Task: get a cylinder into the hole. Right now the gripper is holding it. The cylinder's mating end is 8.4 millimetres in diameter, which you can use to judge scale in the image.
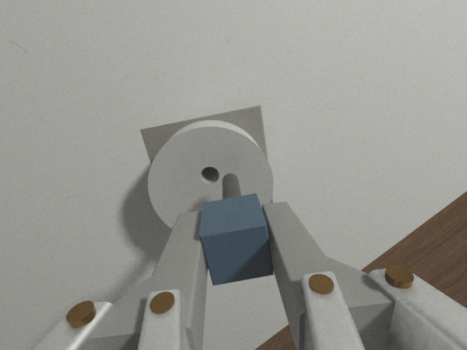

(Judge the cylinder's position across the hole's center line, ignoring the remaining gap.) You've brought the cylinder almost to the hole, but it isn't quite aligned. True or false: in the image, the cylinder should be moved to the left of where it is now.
True

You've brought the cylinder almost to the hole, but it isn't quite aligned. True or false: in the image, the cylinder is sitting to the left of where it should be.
False

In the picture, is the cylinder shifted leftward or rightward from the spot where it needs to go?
It's shifted rightward.
